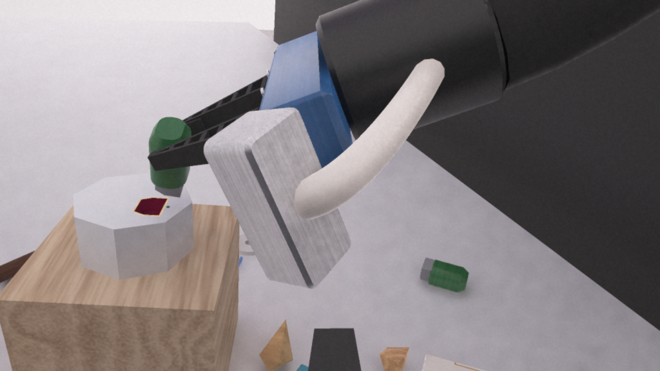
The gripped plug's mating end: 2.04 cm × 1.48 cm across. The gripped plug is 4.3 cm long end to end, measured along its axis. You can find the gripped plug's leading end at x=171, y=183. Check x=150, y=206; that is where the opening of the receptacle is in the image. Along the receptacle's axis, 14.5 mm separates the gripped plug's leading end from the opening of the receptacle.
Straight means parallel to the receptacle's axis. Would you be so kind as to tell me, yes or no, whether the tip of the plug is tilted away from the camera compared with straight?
Yes
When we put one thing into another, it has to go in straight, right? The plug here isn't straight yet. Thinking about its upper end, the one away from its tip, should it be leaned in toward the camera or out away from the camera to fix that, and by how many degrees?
Out away from the camera, 20 degrees.
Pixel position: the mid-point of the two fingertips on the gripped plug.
x=161, y=148
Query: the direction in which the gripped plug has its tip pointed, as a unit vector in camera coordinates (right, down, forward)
[-0.21, 0.68, 0.70]
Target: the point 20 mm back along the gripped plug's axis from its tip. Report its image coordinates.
x=170, y=159
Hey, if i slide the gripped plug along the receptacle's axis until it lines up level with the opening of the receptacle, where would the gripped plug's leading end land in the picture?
x=172, y=204
